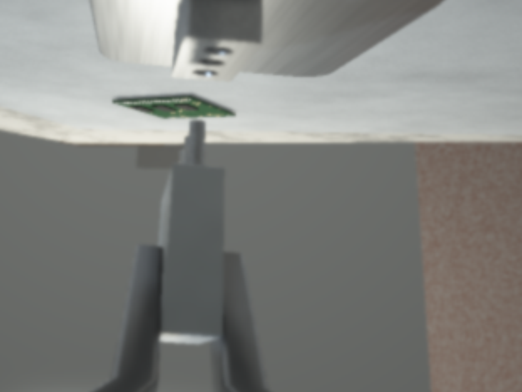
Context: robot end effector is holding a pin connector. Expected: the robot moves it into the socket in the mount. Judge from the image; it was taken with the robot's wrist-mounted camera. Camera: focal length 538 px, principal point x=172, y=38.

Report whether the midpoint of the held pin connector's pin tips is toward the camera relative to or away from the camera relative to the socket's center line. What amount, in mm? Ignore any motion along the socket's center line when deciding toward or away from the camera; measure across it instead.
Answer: away, 14 mm
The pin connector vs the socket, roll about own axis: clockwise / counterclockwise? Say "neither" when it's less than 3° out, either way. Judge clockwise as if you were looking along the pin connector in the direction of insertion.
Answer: neither
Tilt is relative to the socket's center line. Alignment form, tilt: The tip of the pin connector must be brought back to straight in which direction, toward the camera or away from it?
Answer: The tip must be brought back 15° toward the camera.
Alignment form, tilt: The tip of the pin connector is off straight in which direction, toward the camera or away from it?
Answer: The tip is off straight by 15° away from the camera.
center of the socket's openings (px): x=210, y=62
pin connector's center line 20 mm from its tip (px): x=187, y=242
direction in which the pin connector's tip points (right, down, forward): [0.06, -0.85, 0.53]
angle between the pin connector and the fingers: 24°
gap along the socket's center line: 12 mm
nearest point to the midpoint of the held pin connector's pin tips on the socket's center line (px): x=207, y=129
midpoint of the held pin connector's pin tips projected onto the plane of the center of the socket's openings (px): x=195, y=79
